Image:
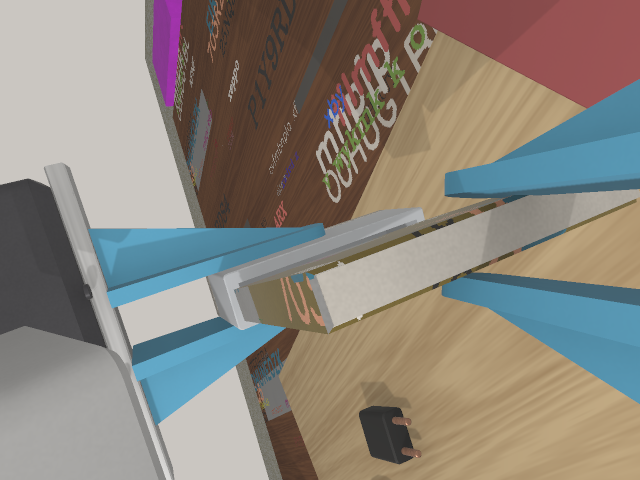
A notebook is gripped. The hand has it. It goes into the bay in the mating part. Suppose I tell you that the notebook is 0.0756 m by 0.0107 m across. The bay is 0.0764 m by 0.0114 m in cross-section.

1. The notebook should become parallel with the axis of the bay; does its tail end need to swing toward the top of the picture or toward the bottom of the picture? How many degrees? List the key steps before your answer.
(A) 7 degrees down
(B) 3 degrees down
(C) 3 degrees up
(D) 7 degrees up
Leading end at (340, 266)
50 mm back along its center line: (410, 251)
If it were straight, that would be at (432, 279)
The difference has a component of 25.4 px toward the top of the picture
At about 3.92 px/mm, that's 25.4 / 3.92 = 6.5 mm
Its tail end leans asin(6.5 / 50) = 7° that way, so its leading end points toward the bottom of the picture
Answer: A
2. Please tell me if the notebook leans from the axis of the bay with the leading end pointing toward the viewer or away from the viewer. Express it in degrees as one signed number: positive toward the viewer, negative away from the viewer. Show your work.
Leading end at (340, 266)
50 mm back along its center line: (410, 251)
If it were straight, that would be at (432, 279)
The difference has a component of 23.1 px toward the viewer
At about 3.16 px/mm, that's 23.1 / 3.16 = 7.3 mm
Its tail end leans asin(7.3 / 50) = 8° that way, so its leading end points away from the viewer
Answer: -8
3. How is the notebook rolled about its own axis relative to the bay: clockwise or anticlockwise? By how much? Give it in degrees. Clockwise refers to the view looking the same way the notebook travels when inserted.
1 degree anticlockwise
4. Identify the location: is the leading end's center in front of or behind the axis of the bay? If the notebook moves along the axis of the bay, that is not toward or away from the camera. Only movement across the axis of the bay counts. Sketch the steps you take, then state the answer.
Leading end at (340, 266), bay at (339, 263)
Gap along the axis ≈ 6.9 mm
Pushed straight in, it lands at (331, 265)
Its miss has a component of 7.9 px toward the viewer
Scale that way ≈ 2.41 px/mm
Offset = 7.9 / 2.41 = 3.3 mm
Answer: In front
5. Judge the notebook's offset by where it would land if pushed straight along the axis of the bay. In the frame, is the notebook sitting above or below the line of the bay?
Below
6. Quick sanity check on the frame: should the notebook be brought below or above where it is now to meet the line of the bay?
Above
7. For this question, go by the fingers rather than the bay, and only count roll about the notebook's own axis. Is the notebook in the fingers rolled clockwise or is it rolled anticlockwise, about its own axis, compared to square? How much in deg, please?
19 degrees anticlockwise
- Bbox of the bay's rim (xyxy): [238, 219, 423, 315]
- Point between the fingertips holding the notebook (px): (456, 234)
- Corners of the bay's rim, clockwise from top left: (238, 283), (416, 219), (423, 246), (248, 315)
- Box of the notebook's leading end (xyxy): [235, 223, 430, 317]
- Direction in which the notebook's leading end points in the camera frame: [-0.32, 0.13, 0.94]
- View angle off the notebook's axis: 21 degrees
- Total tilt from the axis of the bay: 11 degrees
